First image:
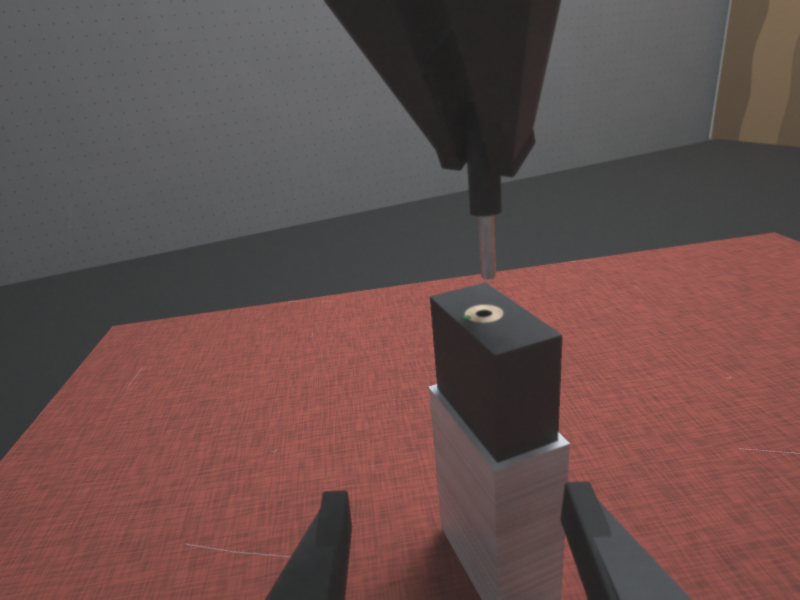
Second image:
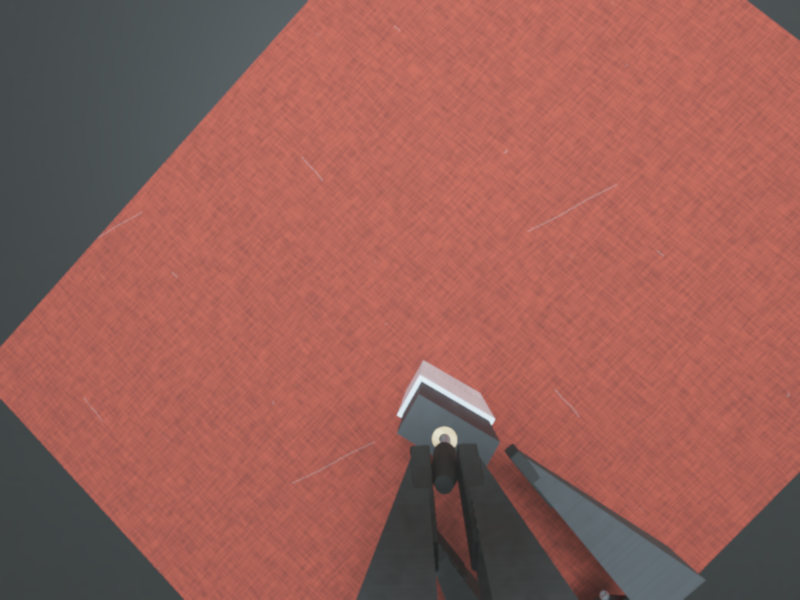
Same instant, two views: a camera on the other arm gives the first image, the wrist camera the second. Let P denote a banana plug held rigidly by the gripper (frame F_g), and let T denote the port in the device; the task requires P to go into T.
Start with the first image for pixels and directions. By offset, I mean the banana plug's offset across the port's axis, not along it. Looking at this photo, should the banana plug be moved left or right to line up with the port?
It should be moved left.

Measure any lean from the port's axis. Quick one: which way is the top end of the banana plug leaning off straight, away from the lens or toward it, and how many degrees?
Away from the lens, 2°

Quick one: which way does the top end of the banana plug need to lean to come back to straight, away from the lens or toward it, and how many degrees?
Toward the lens, 2°

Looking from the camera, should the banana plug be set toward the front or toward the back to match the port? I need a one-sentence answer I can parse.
It should be set toward the front.
